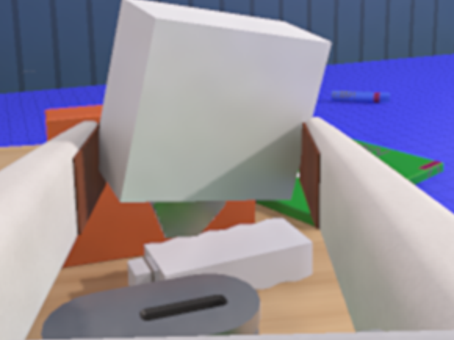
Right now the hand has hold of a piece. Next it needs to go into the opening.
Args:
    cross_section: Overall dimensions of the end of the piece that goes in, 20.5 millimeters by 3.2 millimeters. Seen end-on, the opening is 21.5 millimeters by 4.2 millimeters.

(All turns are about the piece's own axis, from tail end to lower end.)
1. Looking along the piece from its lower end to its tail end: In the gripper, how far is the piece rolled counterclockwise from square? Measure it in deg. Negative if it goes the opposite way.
-26.7
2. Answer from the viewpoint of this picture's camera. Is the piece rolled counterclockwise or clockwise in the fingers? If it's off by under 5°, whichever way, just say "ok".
Counterclockwise
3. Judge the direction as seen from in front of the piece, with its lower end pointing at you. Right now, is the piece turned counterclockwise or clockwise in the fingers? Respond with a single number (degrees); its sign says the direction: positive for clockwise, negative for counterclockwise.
+26.7
